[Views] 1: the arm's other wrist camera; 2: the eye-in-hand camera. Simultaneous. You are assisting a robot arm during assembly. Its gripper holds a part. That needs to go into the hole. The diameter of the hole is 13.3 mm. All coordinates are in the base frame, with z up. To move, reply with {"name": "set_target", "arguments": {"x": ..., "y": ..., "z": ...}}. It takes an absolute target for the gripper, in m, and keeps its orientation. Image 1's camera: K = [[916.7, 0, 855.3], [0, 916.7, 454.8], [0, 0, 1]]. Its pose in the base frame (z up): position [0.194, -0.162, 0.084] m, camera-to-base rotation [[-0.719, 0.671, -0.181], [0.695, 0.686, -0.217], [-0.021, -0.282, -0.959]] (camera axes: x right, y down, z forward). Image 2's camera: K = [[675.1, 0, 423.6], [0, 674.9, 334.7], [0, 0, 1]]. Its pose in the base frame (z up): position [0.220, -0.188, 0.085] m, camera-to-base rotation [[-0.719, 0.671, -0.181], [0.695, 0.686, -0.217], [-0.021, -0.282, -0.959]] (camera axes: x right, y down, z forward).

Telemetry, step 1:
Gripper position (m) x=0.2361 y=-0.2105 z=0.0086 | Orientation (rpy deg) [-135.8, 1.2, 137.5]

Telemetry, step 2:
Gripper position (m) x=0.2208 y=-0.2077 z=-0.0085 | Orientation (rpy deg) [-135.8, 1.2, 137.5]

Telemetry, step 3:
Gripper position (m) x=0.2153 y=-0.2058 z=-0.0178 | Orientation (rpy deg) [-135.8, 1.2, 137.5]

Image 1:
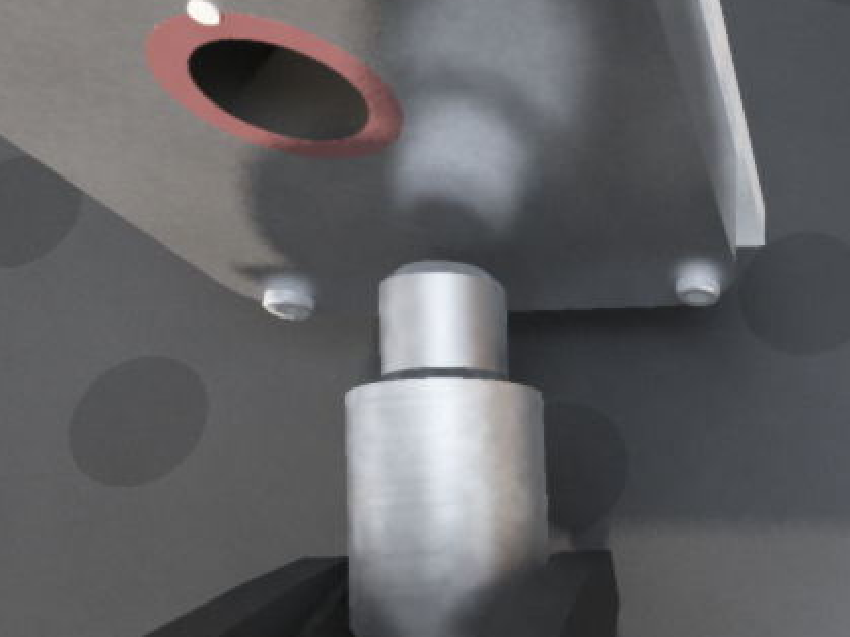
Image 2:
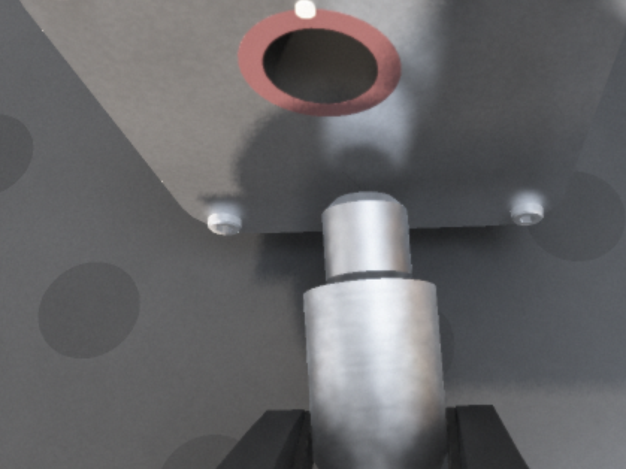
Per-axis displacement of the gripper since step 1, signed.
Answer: x=-0.0208 y=0.0047 z=-0.0264
